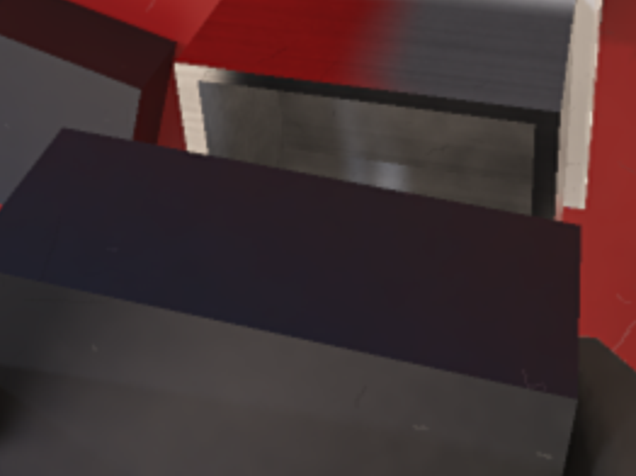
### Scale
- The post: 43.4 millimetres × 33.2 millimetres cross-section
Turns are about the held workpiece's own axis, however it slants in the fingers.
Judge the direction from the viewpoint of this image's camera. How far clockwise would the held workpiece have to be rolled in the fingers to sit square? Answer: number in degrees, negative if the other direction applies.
1
